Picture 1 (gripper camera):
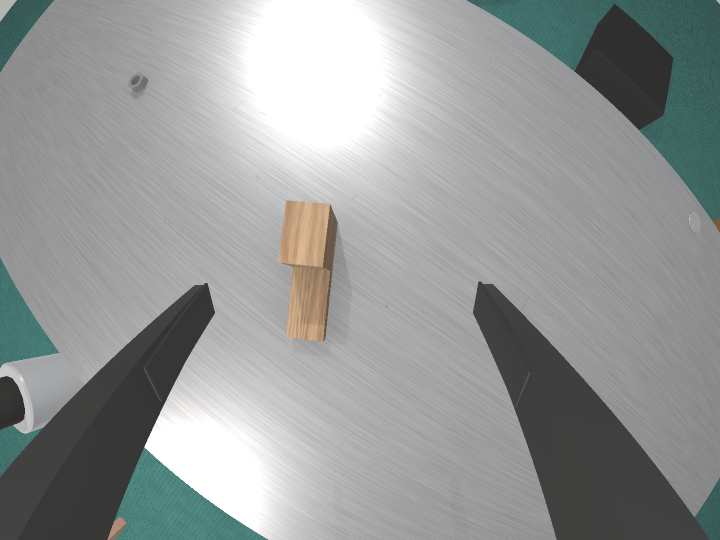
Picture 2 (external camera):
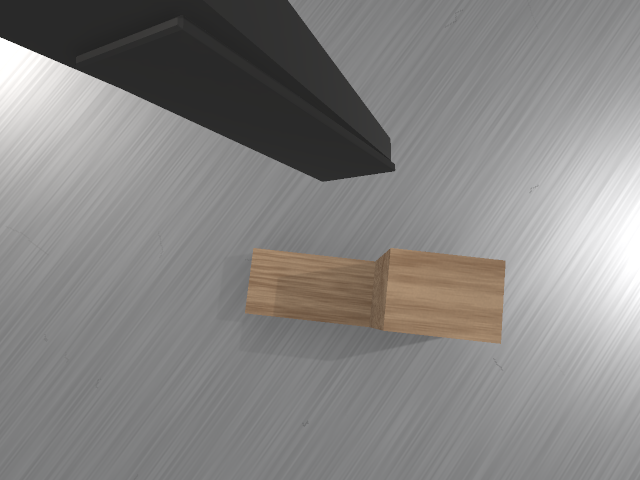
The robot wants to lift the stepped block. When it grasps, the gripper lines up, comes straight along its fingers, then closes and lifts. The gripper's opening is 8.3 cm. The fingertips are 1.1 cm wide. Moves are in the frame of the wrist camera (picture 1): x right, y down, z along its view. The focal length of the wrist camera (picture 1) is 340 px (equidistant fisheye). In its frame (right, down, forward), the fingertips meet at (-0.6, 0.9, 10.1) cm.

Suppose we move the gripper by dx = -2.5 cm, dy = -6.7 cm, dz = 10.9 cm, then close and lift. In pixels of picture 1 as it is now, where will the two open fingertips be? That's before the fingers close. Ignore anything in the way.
(250, 181) and (377, 177)

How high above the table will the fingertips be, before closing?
5.0 cm

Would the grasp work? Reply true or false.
false

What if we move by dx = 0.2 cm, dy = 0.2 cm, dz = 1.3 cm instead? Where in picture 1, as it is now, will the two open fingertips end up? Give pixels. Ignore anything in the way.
(233, 302) and (469, 301)

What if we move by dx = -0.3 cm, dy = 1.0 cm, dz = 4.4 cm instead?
(247, 312) and (435, 312)

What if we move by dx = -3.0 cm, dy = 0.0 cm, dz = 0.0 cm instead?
(138, 295) and (378, 298)

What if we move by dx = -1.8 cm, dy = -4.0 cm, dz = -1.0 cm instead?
(154, 172) and (421, 157)
